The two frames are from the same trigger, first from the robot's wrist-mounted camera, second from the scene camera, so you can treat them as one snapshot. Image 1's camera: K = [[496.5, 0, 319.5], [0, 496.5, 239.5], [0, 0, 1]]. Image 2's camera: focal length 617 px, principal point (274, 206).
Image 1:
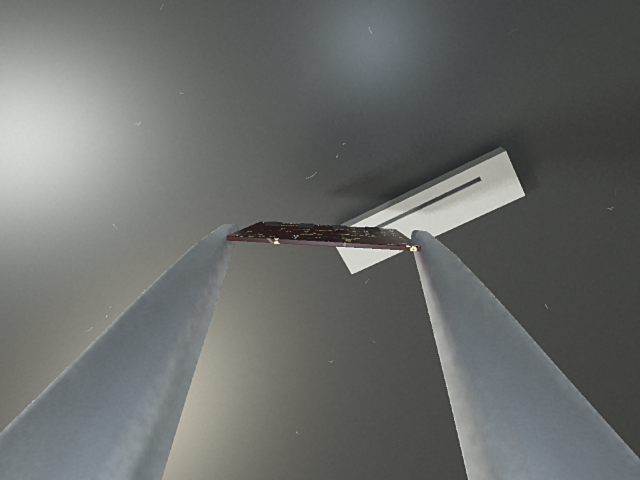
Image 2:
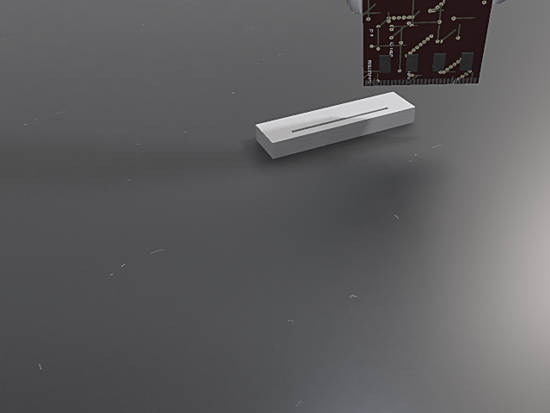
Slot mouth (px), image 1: (419, 207)
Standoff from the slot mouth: 19.9 mm
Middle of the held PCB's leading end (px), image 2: (419, 84)
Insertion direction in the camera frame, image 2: [0.04, 0.82, 0.58]
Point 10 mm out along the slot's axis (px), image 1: (421, 214)

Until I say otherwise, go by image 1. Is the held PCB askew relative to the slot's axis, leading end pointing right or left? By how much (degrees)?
4° left
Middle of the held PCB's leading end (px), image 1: (327, 226)
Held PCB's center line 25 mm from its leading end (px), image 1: (326, 231)

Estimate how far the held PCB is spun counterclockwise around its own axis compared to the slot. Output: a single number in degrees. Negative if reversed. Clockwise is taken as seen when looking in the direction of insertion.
-31

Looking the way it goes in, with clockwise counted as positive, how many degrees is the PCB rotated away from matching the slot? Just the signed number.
+31
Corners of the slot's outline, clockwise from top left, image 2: (292, 130), (385, 107), (387, 108), (293, 132)
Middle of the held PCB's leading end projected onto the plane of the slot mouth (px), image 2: (416, 116)

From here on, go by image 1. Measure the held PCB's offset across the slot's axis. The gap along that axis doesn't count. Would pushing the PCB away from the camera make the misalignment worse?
Yes

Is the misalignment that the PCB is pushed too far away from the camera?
Yes
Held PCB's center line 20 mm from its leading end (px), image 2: (422, 54)
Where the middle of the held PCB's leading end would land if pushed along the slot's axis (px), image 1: (330, 212)
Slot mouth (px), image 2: (340, 119)
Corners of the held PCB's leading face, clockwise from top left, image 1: (262, 221), (393, 228), (392, 232), (262, 225)
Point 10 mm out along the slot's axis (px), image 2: (341, 103)

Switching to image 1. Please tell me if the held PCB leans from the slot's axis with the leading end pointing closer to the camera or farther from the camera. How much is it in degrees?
16° farther

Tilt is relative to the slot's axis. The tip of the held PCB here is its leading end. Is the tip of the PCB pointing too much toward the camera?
No
